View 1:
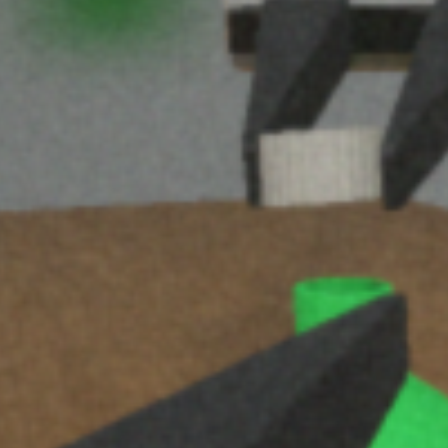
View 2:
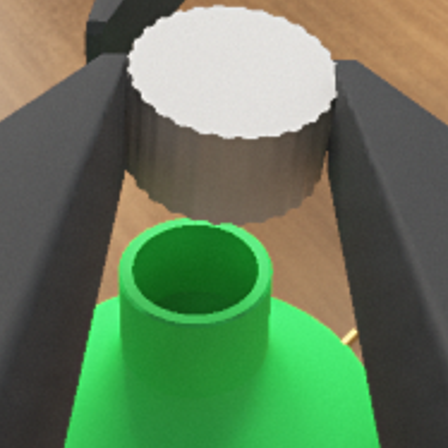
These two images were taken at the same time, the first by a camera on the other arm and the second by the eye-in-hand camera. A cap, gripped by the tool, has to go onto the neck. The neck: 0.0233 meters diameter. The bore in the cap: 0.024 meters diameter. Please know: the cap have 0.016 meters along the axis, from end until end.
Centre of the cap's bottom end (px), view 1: (324, 200)
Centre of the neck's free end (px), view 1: (343, 285)
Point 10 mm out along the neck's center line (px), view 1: (342, 243)
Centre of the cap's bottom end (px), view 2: (223, 152)
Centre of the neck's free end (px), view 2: (195, 268)
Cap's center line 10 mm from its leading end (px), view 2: (230, 99)
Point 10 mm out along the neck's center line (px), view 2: (196, 218)
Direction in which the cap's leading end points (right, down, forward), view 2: [-0.10, 0.80, 0.59]
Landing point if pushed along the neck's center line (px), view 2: (220, 255)
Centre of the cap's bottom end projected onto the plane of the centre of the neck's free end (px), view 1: (325, 287)
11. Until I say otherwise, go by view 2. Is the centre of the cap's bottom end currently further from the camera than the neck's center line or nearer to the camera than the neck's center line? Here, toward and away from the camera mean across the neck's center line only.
Further
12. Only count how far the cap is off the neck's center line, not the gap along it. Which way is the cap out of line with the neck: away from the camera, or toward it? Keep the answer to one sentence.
It is out of line away from the camera.
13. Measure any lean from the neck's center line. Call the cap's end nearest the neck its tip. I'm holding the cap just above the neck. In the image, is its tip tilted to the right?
No
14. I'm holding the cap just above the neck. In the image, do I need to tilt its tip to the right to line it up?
Yes
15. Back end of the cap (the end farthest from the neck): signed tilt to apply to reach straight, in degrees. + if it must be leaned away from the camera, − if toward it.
3°
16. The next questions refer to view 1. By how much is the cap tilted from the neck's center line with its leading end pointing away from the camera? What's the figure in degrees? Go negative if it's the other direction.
-4
